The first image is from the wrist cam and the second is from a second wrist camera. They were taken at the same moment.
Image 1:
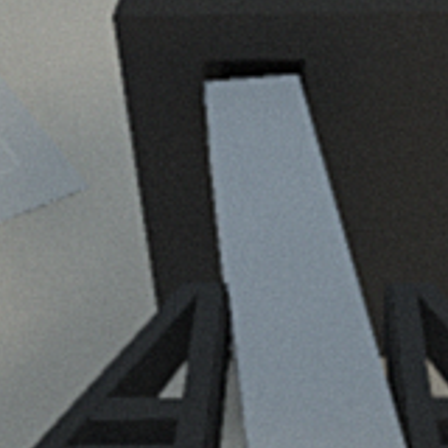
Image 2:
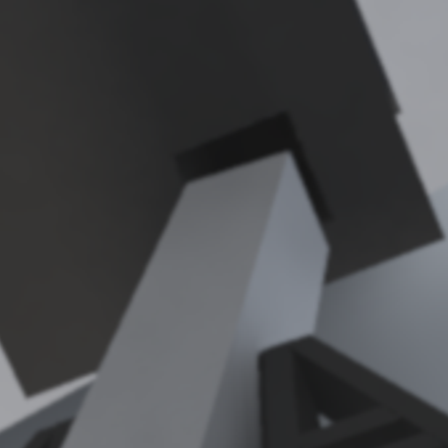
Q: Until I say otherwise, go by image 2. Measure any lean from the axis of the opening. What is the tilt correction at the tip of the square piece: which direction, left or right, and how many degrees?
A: Left, 8°
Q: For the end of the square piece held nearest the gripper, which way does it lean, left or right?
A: left
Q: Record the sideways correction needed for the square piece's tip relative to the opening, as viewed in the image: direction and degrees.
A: Left, 8°
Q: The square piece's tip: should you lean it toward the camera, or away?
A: away
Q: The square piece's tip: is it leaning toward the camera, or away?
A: toward
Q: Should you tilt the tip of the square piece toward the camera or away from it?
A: away
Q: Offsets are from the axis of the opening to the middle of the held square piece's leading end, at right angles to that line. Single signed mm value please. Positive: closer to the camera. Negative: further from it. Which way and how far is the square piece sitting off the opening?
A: -1.3
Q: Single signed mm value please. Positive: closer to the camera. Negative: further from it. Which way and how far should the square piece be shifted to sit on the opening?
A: 1.3
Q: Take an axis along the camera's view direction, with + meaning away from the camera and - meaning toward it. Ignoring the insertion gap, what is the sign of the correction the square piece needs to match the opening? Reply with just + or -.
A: -
